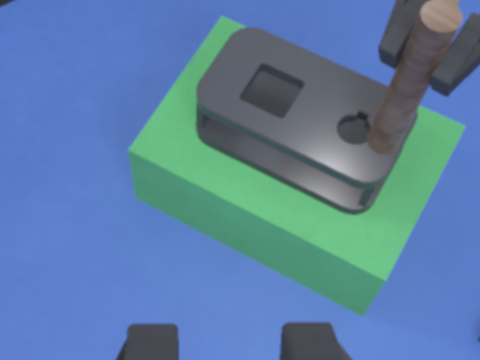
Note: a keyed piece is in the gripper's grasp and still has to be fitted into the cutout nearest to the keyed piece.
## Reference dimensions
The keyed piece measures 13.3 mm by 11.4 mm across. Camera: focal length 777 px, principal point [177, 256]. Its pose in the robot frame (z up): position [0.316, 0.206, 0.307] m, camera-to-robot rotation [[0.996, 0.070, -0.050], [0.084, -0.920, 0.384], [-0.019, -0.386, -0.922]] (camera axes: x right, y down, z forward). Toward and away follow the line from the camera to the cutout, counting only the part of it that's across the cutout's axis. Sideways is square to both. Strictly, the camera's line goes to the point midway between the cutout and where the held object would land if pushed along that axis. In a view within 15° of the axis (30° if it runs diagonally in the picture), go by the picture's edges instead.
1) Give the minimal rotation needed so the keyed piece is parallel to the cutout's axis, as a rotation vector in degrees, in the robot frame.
[0, -1, 0]
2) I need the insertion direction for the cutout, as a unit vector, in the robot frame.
[0.00, 0.00, -1.00]
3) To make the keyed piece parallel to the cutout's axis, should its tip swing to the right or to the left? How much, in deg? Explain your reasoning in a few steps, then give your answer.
Tip at [383, 140]
50 mm back along its center line: [424, 52]
If it were straight, that would be at [421, 51]
The difference has a component of 3.1 px to the right
At about 3.47 px/mm, that's 3.1 / 3.47 = 0.9 mm
Its back end leans asin(0.9 / 50) = 1° that way, so its tip points to the left
So: Right, 1°
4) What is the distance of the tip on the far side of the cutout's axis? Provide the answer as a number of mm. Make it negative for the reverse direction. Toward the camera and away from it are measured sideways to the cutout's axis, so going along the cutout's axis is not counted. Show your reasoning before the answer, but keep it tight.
Tip at [383, 140], cutout at [354, 129]
Gap along the axis ≈ 1.4 mm
Pushed straight in, it lands at [382, 142]
Its miss has a component of 3.9 px nearer to the camera
Scale that way ≈ 2.4 px/mm
Offset = 3.9 / 2.4 = 1.6 mm
So: -1.6
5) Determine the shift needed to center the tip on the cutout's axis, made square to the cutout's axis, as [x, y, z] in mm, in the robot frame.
[-9.6, 4.9, 0.0]
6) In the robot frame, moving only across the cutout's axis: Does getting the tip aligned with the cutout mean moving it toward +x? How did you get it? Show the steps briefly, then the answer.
Move to the right ≈ -10.7 mm, along [0.95, -0.32, 0.00]
Move further from the camera ≈ 1.6 mm, along [0.32, 0.95, 0.00]
x: -10.7 × 0.95 + 1.6 × 0.32 = -9.7 mm
So: No
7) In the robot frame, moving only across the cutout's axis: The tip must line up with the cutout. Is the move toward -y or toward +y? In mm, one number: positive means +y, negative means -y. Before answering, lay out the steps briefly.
Move to the right ≈ -10.7 mm, along [0.95, -0.32, 0.00]
Move further from the camera ≈ 1.6 mm, along [0.32, 0.95, 0.00]
y: -10.7 × -0.32 + 1.6 × 0.95 = 4.9 mm
So: 4.9
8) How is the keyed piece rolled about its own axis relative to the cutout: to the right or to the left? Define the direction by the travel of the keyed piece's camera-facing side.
Left
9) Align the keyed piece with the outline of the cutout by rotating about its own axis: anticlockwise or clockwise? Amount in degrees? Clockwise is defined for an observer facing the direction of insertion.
Anticlockwise, 8°
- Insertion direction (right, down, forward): [0.02, 0.39, 0.92]
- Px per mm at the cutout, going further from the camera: 2.4
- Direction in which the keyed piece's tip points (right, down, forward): [0.00, 0.38, 0.93]
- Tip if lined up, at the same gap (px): [355, 126]
